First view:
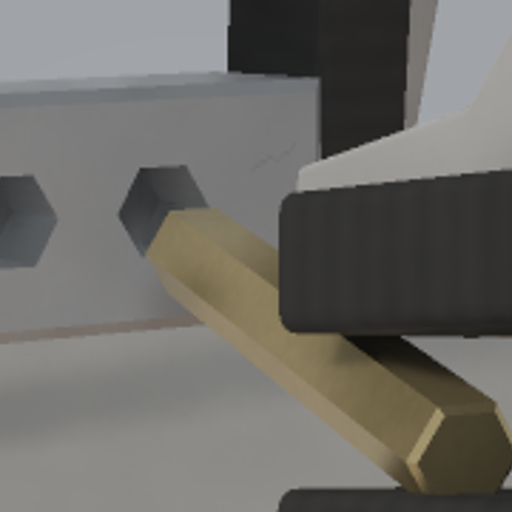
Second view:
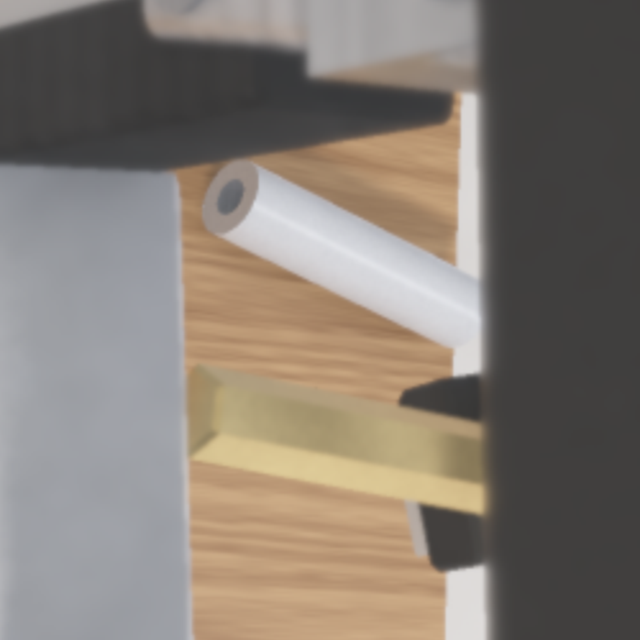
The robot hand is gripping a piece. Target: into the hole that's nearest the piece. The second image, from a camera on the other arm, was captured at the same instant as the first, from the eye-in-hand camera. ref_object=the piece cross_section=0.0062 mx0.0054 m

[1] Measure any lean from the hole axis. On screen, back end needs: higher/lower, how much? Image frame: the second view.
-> Higher, 9°
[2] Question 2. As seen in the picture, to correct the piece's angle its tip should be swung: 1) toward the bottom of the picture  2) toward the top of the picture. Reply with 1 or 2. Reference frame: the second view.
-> 1
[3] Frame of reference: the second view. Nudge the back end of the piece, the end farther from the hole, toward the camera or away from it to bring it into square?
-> Toward the camera
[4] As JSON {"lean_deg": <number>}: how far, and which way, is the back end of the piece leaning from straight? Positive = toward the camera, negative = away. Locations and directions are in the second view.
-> {"lean_deg": -8}
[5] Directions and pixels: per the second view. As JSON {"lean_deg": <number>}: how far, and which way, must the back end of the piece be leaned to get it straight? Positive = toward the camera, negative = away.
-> {"lean_deg": 8}
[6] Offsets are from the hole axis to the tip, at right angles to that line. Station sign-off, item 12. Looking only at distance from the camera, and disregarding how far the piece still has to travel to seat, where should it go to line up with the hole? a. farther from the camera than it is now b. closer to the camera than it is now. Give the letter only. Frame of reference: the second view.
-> b
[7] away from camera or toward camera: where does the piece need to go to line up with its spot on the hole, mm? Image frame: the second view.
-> toward camera, 2 mm
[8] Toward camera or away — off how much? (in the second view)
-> 2 mm away from the camera.
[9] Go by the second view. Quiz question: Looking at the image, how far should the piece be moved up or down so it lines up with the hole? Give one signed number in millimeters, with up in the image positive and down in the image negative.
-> +1 mm
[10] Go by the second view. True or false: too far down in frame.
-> True
